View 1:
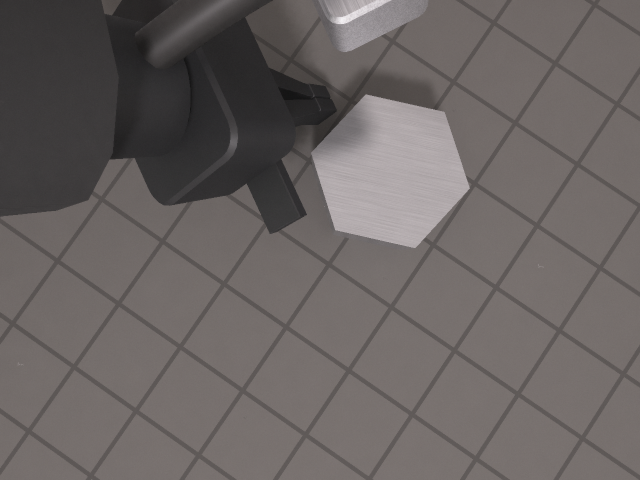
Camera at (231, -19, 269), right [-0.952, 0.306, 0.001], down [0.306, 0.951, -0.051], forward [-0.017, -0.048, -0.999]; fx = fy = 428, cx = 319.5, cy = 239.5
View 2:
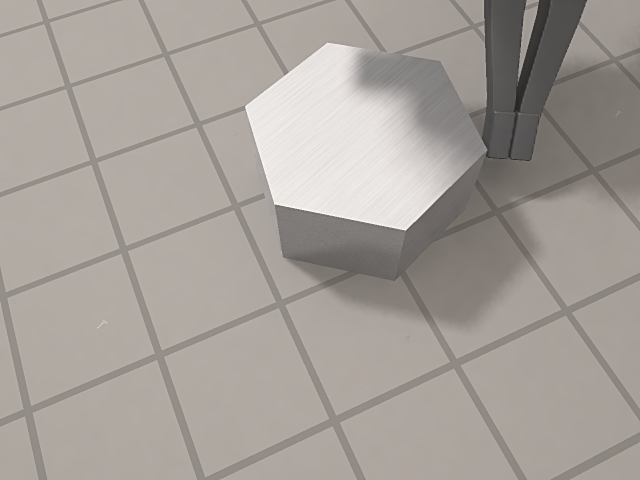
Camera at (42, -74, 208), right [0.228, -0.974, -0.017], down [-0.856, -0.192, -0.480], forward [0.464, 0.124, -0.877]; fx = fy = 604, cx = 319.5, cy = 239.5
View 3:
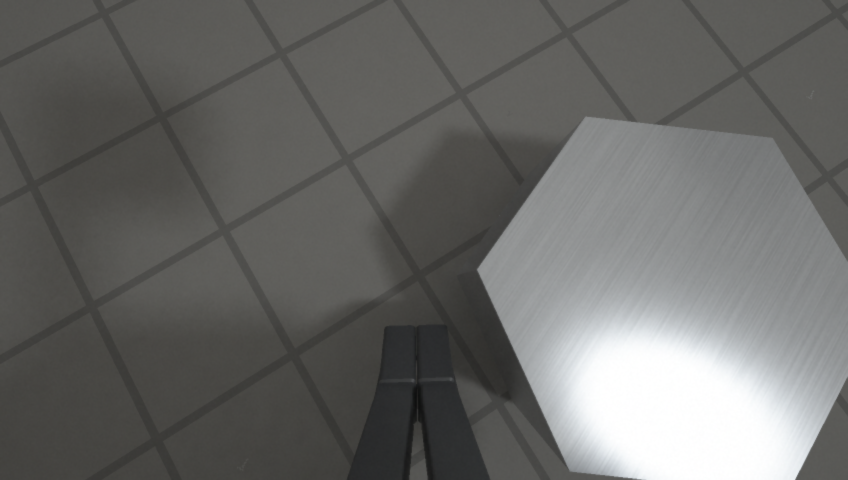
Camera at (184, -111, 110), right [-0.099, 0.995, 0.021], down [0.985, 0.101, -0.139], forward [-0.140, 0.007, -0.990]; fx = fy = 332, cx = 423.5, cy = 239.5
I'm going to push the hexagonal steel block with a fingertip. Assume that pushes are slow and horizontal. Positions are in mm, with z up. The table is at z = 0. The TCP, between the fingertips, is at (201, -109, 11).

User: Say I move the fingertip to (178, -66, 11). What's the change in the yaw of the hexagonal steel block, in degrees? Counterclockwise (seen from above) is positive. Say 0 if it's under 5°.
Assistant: -14
